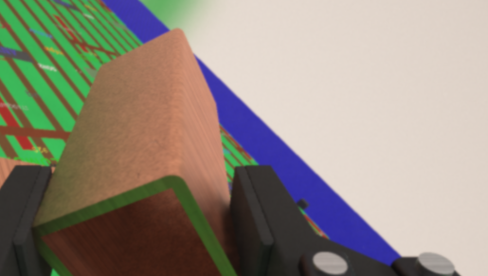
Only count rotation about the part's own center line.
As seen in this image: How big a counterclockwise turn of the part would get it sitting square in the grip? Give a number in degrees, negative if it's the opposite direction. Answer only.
-27
